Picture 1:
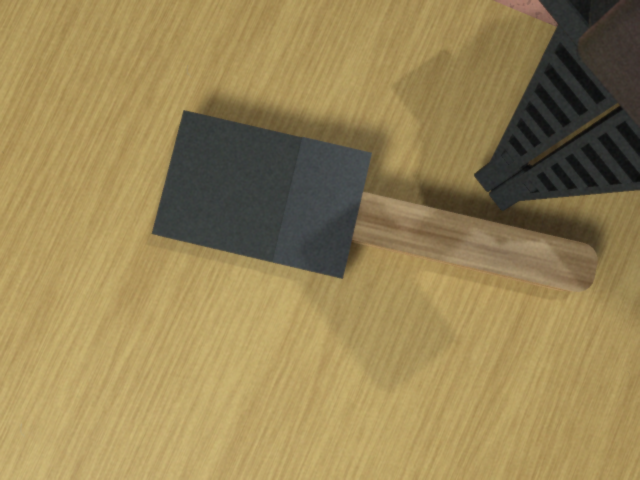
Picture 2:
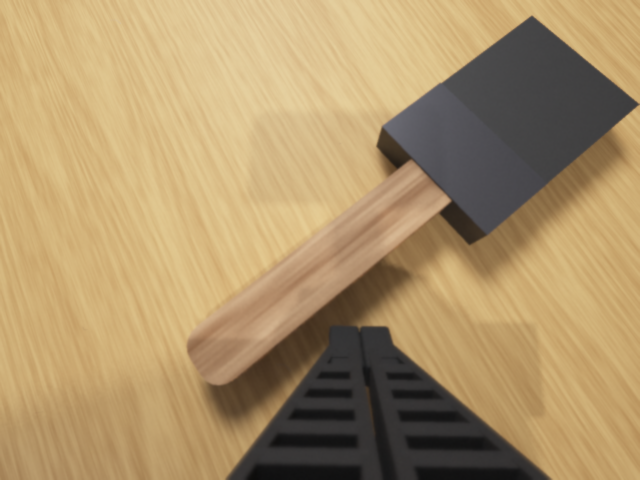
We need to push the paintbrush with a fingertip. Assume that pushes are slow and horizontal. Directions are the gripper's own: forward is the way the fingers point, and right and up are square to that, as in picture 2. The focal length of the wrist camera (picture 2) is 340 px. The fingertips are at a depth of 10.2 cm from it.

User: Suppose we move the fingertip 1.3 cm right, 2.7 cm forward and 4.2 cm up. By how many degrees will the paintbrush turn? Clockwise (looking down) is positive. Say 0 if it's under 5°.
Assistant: 20

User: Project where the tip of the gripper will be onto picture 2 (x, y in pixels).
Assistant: (395, 181)

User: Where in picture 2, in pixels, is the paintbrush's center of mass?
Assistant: (439, 176)
